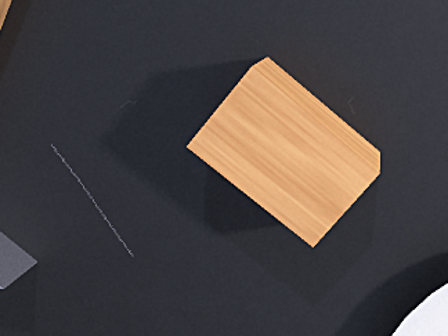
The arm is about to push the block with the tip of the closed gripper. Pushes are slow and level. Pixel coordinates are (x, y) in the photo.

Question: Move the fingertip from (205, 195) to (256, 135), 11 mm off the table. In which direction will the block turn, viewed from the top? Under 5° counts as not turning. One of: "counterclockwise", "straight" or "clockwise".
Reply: clockwise
